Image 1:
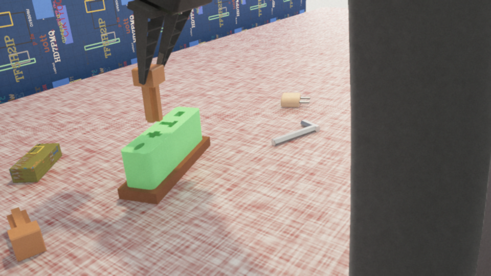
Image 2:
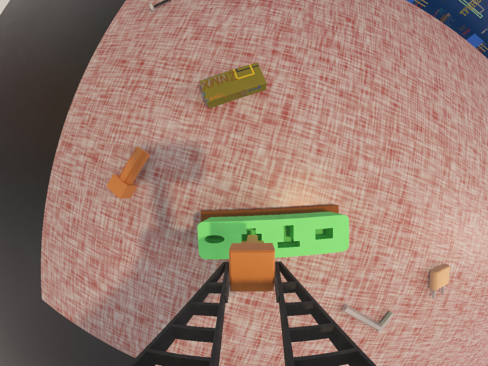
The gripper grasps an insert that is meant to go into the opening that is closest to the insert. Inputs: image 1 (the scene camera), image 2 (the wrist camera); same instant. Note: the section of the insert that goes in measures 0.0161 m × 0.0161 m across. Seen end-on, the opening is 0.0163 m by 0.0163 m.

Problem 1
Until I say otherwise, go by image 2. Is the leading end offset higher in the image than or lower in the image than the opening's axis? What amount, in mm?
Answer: lower, 2.2 mm
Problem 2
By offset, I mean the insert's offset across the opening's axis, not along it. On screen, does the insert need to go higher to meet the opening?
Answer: Yes
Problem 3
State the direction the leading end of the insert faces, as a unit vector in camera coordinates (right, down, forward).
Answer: [0.04, 0.03, 1.00]
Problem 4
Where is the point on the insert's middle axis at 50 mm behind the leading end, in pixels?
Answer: (252, 268)
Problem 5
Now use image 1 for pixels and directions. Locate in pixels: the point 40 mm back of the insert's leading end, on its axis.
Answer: (149, 82)
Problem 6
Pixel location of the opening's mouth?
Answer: (154, 134)
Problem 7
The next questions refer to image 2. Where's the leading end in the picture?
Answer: (252, 245)
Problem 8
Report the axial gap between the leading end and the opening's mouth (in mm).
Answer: 16.1 mm
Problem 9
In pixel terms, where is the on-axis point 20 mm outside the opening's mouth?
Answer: (251, 243)
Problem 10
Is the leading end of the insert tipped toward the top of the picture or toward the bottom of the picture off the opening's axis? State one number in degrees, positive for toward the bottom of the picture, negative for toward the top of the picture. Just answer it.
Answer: -1
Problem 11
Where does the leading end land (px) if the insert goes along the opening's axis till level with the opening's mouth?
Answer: (252, 241)
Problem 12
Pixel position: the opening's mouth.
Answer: (251, 238)
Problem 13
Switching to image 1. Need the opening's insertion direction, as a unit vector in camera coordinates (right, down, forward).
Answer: [0.05, 0.91, 0.41]
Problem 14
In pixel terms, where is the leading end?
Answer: (154, 119)
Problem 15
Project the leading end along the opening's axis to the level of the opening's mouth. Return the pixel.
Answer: (156, 134)
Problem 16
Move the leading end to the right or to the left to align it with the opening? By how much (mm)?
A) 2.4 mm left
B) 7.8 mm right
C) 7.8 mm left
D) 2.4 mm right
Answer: A
